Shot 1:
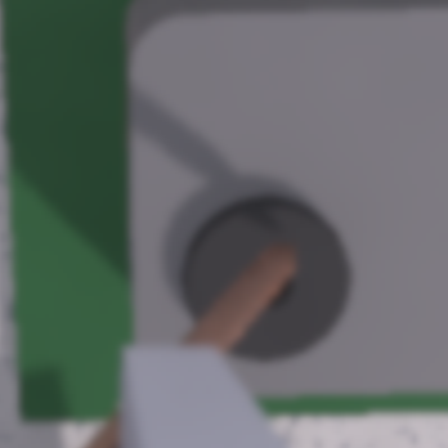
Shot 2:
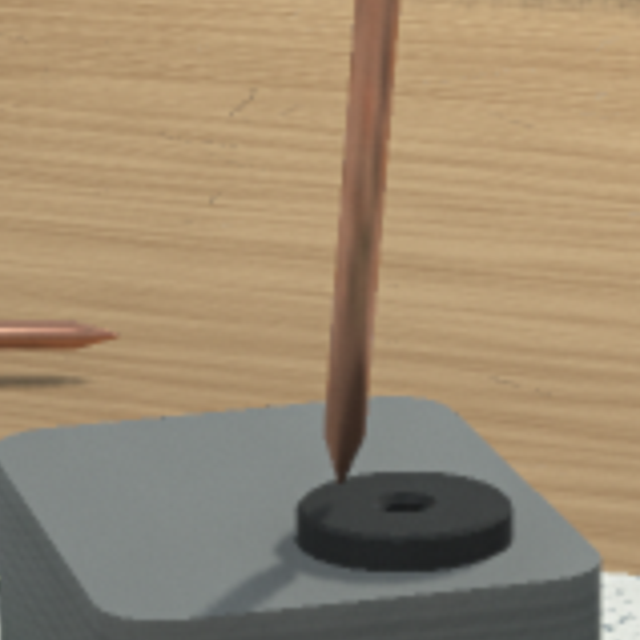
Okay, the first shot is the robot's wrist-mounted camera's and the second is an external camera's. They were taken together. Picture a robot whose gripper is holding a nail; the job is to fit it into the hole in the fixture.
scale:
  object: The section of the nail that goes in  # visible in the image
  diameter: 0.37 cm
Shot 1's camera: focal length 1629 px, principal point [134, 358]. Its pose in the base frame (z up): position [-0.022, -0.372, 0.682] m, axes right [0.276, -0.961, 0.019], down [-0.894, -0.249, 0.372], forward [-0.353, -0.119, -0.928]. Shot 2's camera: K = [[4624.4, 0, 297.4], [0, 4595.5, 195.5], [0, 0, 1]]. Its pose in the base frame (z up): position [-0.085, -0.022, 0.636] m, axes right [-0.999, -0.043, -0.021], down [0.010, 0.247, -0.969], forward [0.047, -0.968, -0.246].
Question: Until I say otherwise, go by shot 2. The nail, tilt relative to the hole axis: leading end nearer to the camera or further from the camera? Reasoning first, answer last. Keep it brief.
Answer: If it were straight, the nail would be seen about 72° from end-on
It's seen about 52° from end-on
Its back end leans 72 - 52 = 20° nearer to the camera, so its leading end points further from the camera
Answer: Further
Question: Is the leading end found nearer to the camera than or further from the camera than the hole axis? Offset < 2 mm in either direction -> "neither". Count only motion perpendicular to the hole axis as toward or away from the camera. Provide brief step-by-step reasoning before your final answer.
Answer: Shot 2: leading end at [340, 482], hole at [404, 502]
Shot 1: leading end at [292, 246], hole at [267, 285]
Let g be the gap along the axis, d the offset away from shot 2's camera, and s the offset to the right in shot 2
s ≈ -5.5 mm
In shot 2 it looks 1.8 mm out along the axis: 0.95 g + 0.31 d = 1.8
In shot 1 it looks 3.8 mm across the axis (right is positive): 0.86 d - 0.51 s = 3.8
Solving: g = 1.5 mm, d = 1.2 mm
Answer: neither
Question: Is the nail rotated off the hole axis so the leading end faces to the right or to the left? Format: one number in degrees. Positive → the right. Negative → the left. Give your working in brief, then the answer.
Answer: Leading end at [340, 482]
30 mm back along its center line: [362, 201]
If it were straight, that would be at [334, 150]
The difference has a component of 27.8 px to the right
At about 11.83 px/mm, that's 27.8 / 11.83 = 2.3 mm
Its back end leans asin(2.3 / 30) = 4° that way, so its leading end points to the left
Answer: -4
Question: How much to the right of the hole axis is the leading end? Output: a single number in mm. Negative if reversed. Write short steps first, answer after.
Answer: Leading end at [340, 482], hole at [404, 502]
Gap along the axis ≈ 1.5 mm
Pushed straight in, it lands at [341, 499]
Its miss has a component of 63.1 px to the left
Scale that way ≈ 11.48 px/mm
Offset = 63.1 / 11.48 = 5.5 mm
Answer: -5.5
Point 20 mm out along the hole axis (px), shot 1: [286, 351]
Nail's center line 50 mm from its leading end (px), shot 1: [140, 417]
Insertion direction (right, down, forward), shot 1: [-0.02, -0.37, 0.93]
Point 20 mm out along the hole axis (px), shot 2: [400, 282]
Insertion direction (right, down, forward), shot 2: [0.02, 0.97, 0.25]
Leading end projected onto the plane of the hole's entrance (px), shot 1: [291, 241]
